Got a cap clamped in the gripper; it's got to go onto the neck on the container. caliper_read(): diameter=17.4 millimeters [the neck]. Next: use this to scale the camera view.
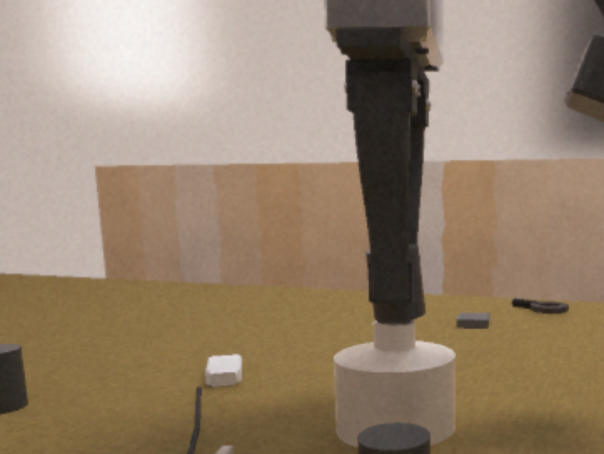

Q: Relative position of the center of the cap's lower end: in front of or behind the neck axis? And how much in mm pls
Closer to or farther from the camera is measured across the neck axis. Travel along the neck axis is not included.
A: Can't tell exactly from this view: somewhere between 6.0 mm in front and 8.0 mm behind. A closer look or another angle would help.

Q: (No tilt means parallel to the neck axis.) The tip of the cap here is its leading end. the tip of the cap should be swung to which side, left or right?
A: left

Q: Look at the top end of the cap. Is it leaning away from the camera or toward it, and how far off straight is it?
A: Toward the camera, 3.4 degrees

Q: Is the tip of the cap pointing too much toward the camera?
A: No
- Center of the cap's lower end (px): [400, 315]
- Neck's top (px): [394, 320]
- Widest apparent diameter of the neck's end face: 42 px
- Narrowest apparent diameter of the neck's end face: 8 px
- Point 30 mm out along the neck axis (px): [392, 248]
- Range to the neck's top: 26.8 cm
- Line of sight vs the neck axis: 78.4°
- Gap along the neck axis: 2.0 mm
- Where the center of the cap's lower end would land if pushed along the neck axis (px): [400, 320]
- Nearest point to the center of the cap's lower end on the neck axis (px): [394, 316]
